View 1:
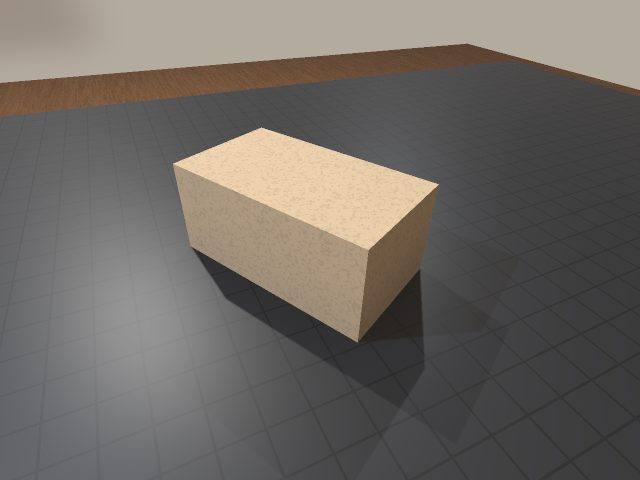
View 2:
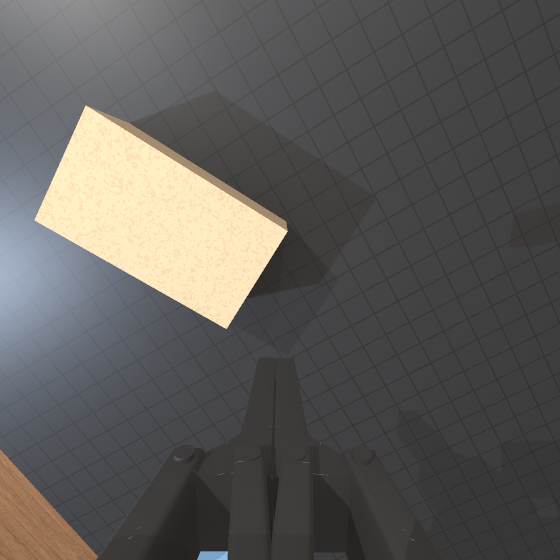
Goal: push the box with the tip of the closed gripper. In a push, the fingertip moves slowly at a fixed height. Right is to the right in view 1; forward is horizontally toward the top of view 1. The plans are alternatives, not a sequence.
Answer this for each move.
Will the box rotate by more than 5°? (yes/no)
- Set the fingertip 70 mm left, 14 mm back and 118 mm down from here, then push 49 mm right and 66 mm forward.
yes
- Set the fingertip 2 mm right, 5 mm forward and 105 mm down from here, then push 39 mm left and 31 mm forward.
no
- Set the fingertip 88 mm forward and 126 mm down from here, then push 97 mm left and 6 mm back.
yes
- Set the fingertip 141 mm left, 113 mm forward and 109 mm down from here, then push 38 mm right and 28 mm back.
no
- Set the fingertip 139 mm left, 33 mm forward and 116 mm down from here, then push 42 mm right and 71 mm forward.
yes
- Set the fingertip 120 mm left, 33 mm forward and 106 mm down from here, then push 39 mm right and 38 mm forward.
yes
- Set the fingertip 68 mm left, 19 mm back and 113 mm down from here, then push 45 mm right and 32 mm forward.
yes
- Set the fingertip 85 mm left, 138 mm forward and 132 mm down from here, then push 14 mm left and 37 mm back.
yes
